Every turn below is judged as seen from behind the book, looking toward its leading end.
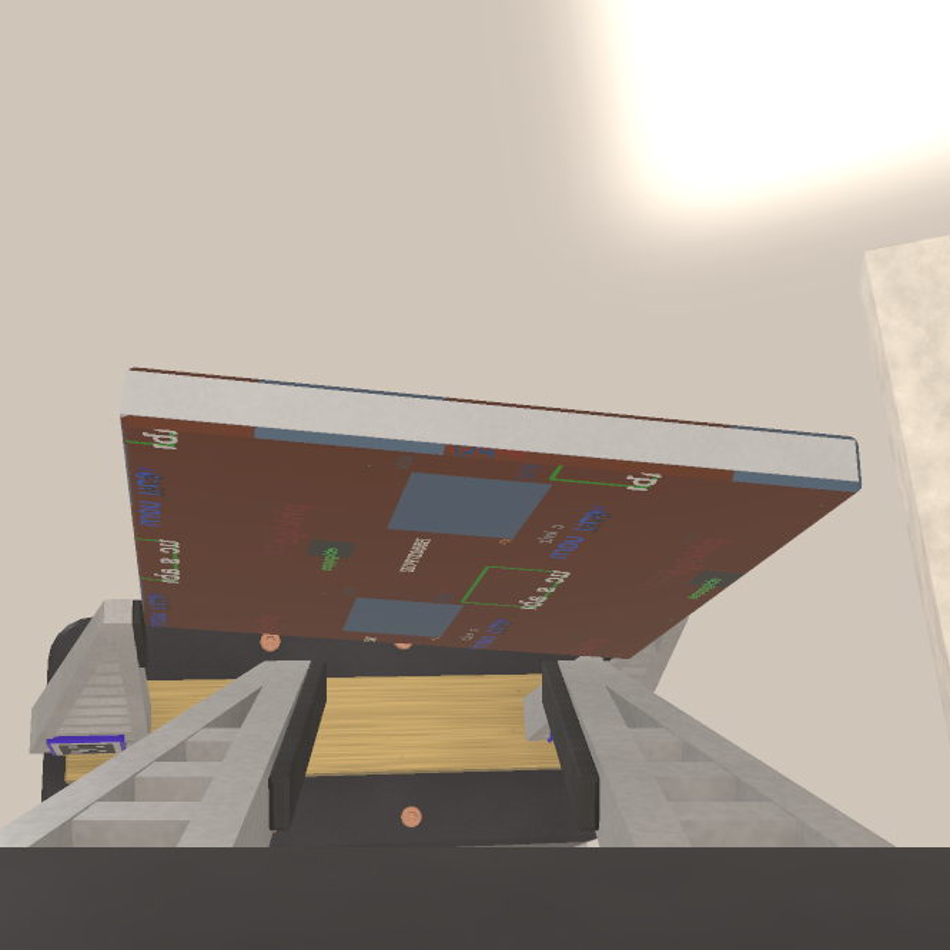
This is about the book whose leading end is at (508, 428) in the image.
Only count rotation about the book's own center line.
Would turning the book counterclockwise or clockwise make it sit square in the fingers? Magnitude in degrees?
Clockwise, 4.6°
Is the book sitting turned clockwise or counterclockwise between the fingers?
Counterclockwise
